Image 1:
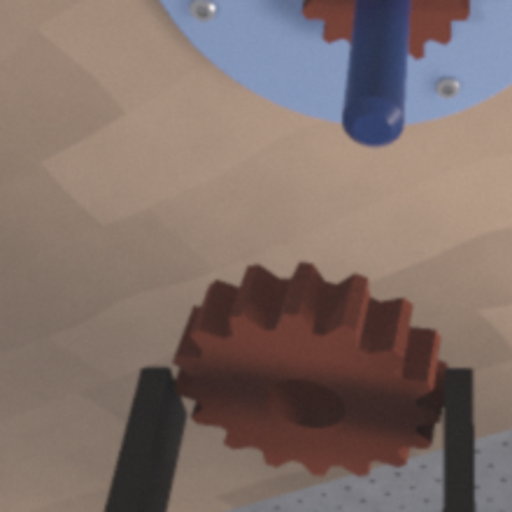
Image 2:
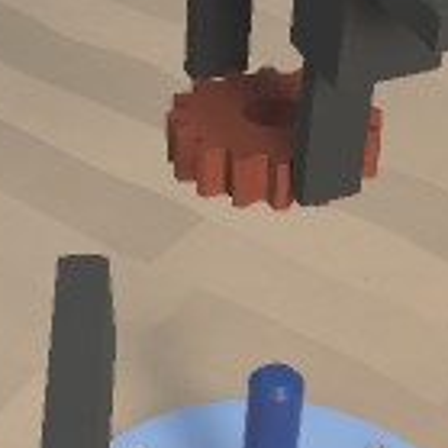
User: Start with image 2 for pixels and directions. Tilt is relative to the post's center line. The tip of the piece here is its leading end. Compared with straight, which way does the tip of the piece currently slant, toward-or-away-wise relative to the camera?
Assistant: Toward the camera
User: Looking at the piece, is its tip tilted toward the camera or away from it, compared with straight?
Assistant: toward
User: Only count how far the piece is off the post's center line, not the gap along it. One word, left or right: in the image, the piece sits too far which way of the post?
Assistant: left
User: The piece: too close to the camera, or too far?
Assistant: Too far
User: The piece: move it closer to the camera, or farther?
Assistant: Closer
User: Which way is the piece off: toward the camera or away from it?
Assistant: Away from the camera, 3.0 mm.
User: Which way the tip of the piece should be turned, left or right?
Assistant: It should be turned to the left.
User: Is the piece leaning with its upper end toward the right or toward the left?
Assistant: Its upper end is leaning toward the left.
